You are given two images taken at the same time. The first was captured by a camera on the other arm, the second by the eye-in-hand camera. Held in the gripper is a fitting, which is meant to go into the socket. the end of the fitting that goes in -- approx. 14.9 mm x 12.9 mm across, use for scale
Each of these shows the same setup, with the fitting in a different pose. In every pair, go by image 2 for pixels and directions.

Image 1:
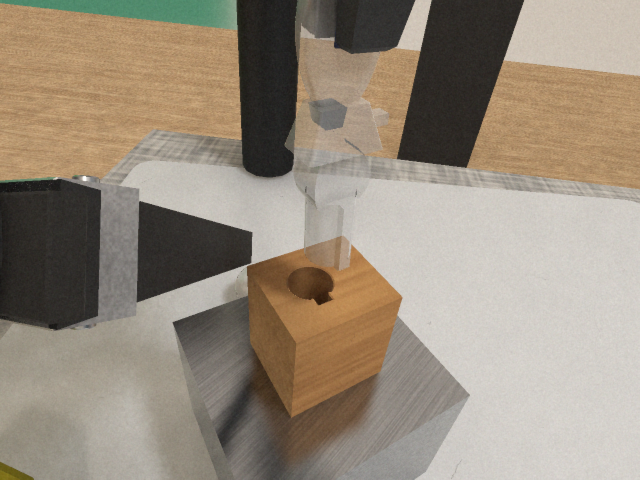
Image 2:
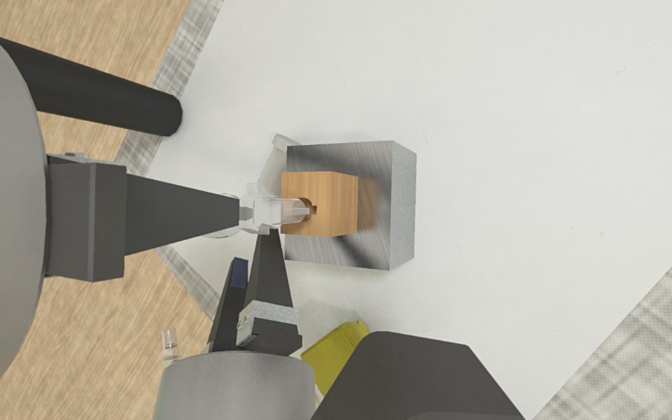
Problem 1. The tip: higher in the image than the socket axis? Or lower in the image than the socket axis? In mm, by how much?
0.3 mm lower

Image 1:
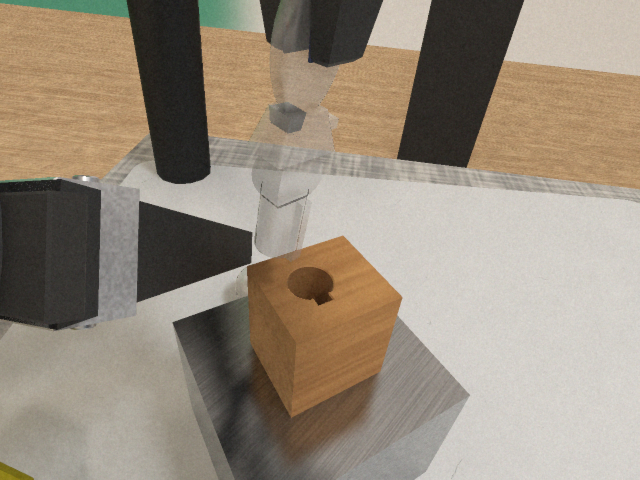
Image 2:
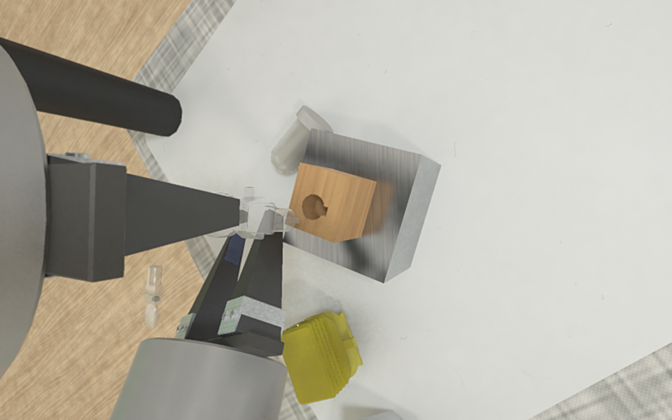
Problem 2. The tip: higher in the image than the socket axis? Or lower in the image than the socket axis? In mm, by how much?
6.5 mm lower

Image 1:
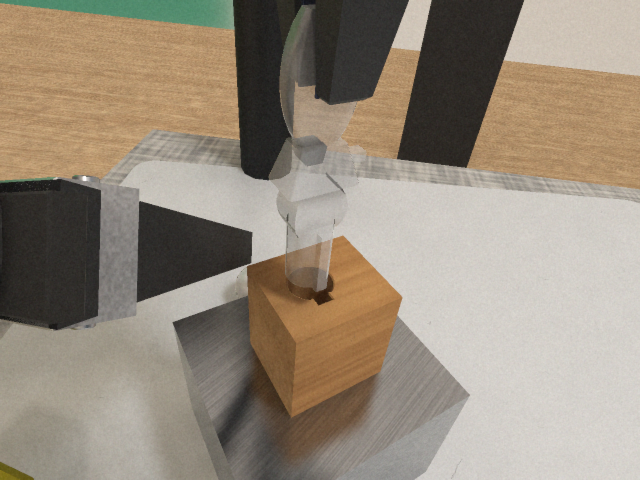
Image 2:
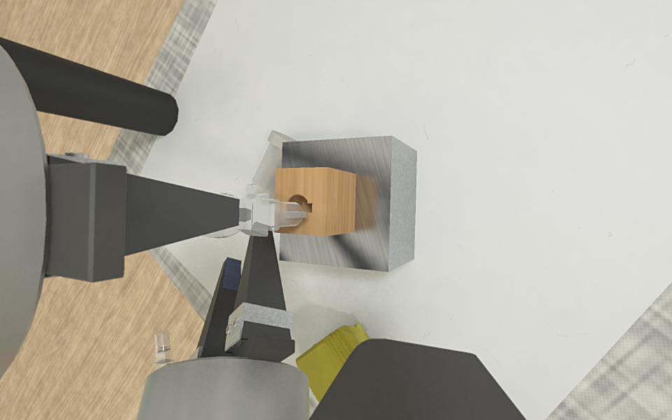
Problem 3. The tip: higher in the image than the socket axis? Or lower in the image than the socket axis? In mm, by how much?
3.6 mm lower

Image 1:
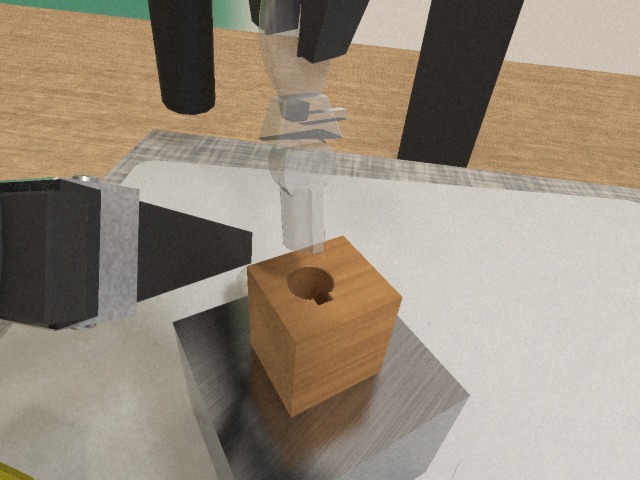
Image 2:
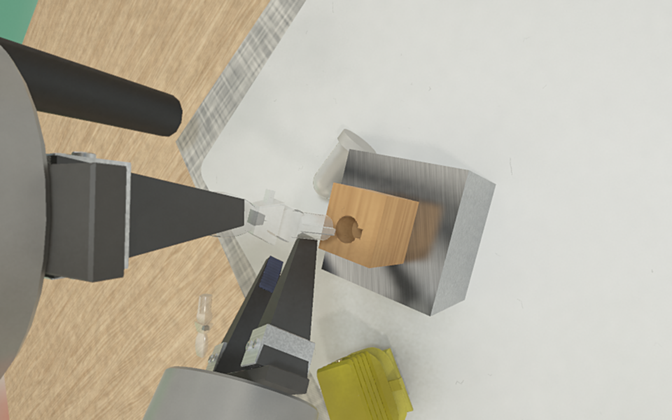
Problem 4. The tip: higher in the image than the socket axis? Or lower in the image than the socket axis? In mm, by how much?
0.6 mm higher

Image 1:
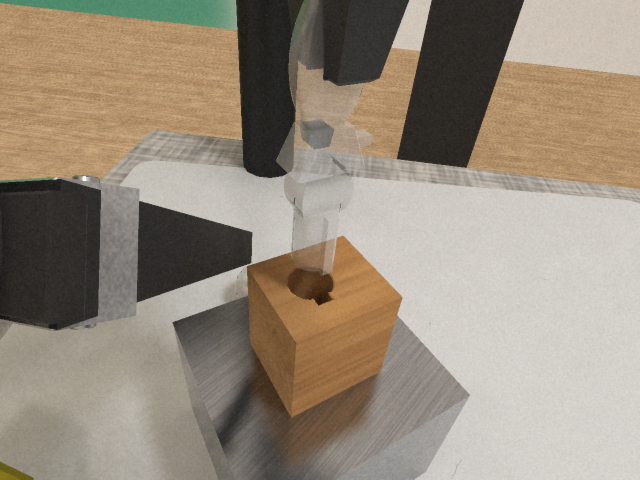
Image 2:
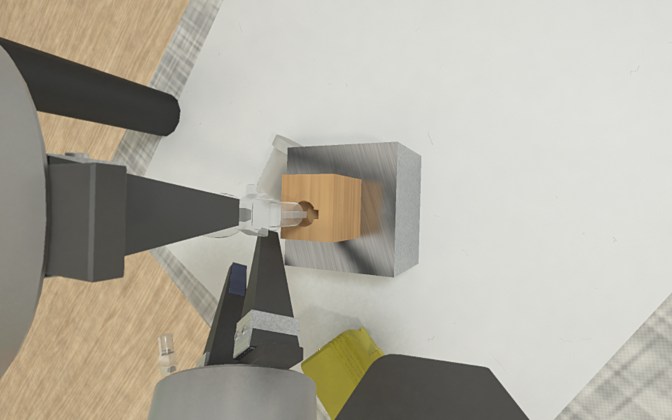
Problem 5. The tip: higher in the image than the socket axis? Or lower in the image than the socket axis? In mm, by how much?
0.0 mm

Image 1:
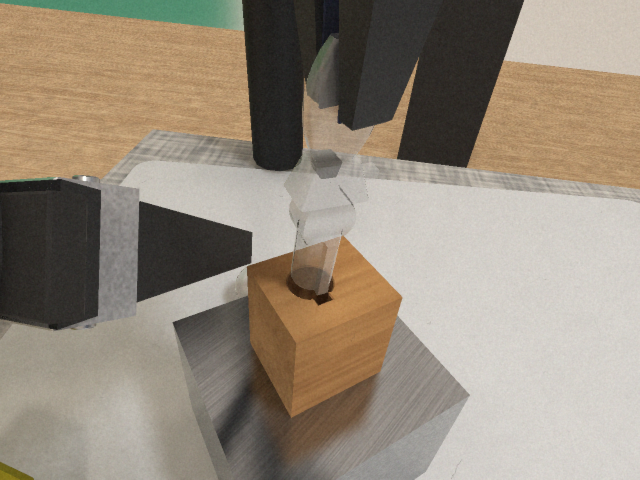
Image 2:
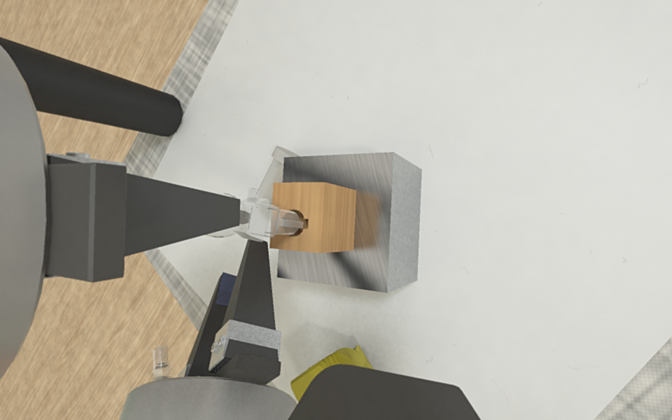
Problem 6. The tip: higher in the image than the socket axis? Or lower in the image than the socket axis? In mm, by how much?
0.0 mm
